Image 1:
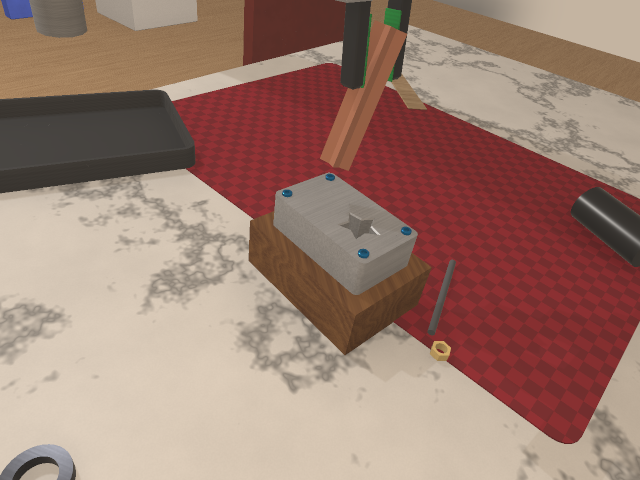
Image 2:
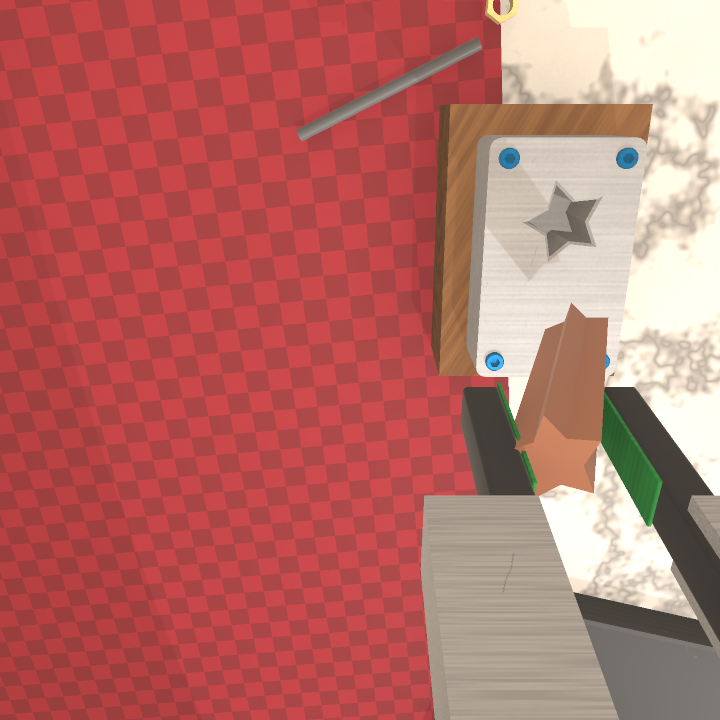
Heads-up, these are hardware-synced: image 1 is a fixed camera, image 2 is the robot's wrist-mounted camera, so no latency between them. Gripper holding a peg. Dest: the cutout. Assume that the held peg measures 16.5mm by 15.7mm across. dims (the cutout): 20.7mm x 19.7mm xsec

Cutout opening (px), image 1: (359, 225)
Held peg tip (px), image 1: (334, 163)
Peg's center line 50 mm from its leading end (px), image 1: (373, 70)
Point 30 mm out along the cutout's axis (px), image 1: (370, 177)
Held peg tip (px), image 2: (578, 332)
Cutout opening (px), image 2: (565, 222)
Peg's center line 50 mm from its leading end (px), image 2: (564, 410)
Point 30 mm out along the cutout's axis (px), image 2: (599, 241)
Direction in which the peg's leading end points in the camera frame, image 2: [0.34, -0.34, 0.88]
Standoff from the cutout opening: 24 mm
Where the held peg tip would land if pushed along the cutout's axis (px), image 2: (553, 307)
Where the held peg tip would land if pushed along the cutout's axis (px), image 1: (328, 201)
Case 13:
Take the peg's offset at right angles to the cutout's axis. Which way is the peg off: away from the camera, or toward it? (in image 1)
away
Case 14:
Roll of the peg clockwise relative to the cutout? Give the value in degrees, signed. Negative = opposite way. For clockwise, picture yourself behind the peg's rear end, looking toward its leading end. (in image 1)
0.0
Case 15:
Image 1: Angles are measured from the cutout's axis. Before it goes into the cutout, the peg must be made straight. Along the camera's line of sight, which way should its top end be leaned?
Toward the camera
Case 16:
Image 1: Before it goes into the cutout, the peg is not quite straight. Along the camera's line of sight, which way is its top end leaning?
Away from the camera
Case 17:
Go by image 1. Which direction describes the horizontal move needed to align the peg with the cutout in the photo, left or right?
Right
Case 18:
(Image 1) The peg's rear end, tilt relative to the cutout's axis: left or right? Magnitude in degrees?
Right, 12.0 deg
